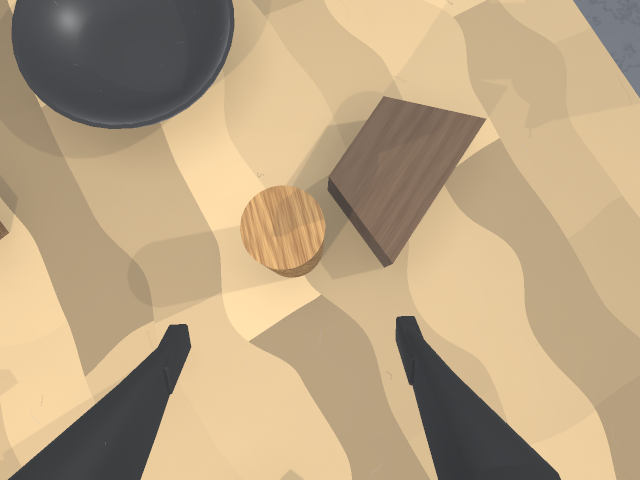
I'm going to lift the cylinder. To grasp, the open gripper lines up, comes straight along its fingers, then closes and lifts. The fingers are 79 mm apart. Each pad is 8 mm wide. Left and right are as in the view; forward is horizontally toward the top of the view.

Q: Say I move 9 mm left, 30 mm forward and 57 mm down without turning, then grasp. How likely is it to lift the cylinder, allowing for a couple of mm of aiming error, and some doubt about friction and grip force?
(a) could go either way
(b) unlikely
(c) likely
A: b

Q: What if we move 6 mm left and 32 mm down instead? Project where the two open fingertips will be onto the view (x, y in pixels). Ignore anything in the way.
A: [196, 330] and [369, 323]

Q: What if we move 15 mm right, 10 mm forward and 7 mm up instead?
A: [225, 311] and [437, 303]

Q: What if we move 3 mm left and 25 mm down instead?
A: [199, 331] and [378, 324]

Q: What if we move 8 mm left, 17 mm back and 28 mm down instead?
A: [188, 370] and [367, 363]

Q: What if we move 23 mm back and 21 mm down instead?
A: [202, 386] and [387, 379]

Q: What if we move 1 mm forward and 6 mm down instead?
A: [194, 330] and [392, 323]

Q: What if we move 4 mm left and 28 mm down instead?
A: [199, 330] and [375, 323]

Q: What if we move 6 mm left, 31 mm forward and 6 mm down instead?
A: [183, 257] and [377, 251]
